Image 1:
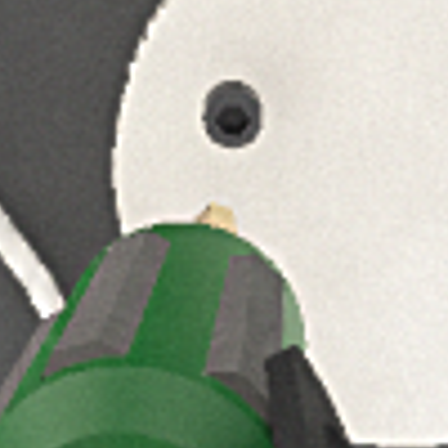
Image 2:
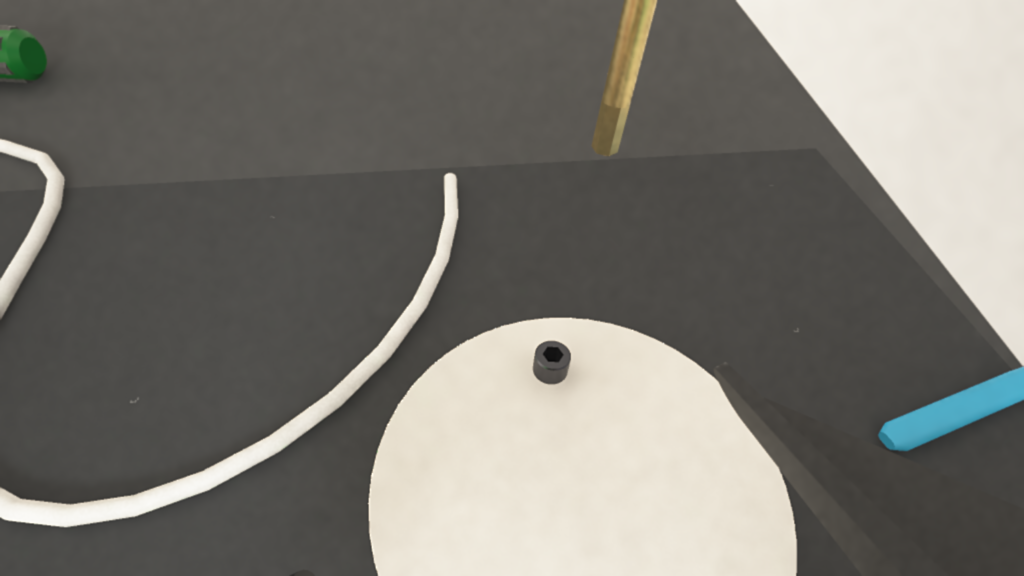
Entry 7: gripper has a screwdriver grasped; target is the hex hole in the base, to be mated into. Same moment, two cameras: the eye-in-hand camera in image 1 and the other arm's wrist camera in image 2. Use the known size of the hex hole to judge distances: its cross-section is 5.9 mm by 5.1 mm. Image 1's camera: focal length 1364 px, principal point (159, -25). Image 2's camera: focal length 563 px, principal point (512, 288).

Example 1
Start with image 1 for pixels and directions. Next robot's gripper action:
Swing the screwdriver's back end 4° right and 6° to the far side, pivoting on its tip. Twist it 17° counterclockwise, as seen from its back end. Shift the screwdriver 2.5 mm right and 5.7 mm to the far side. Then push it straight in.
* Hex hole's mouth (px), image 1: (232, 120)
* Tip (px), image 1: (216, 222)
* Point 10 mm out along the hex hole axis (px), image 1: (233, 138)
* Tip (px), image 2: (604, 150)
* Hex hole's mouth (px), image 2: (553, 354)
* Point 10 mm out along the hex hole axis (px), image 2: (557, 332)
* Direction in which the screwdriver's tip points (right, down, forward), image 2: [-0.11, 0.74, 0.66]
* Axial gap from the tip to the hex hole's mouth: 62.1 mm
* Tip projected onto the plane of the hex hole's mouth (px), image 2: (564, 339)
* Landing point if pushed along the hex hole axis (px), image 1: (216, 87)
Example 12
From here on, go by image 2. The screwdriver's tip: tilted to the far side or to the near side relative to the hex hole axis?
Near side
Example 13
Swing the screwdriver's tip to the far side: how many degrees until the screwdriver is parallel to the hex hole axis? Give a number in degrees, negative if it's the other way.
7
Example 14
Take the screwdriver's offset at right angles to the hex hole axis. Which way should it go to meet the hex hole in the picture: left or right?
Left
